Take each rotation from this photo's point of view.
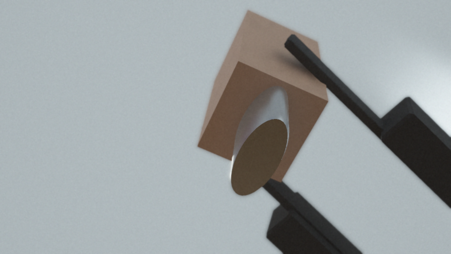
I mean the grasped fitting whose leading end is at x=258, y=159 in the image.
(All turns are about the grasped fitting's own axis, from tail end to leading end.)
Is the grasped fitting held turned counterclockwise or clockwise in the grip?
counterclockwise
